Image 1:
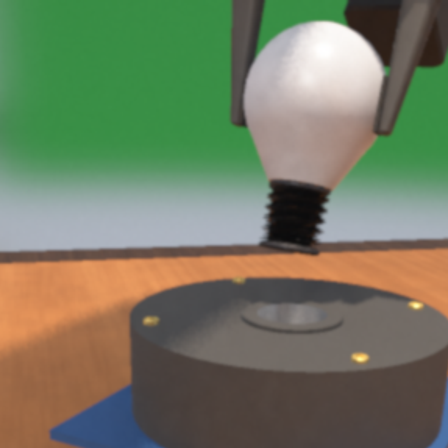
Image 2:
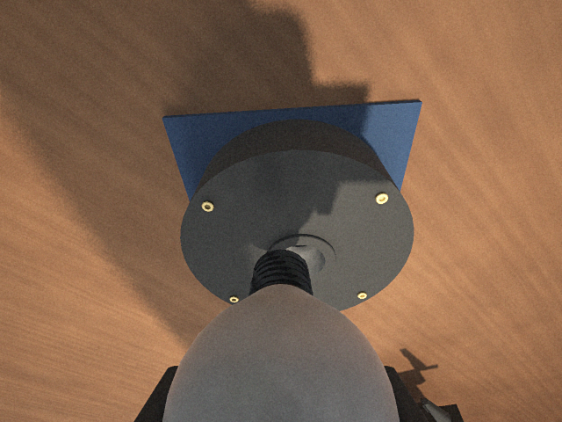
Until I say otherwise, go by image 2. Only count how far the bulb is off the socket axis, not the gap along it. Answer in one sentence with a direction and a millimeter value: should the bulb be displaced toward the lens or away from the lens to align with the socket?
It should be displaced 16.6 mm away from the lens.
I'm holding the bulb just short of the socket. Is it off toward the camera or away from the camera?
It's off toward the camera.
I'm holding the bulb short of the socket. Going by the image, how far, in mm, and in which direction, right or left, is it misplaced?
10.0 mm, left
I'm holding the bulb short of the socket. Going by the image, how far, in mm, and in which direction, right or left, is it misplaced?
10.0 mm, left
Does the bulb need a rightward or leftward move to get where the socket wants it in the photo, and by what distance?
Rightward, 10.0 mm
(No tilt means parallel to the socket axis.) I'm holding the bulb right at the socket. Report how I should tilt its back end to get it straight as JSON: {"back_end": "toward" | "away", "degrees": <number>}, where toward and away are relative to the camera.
{"back_end": "away", "degrees": 16}
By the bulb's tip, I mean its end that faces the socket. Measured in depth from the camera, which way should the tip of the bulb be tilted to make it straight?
Toward the camera
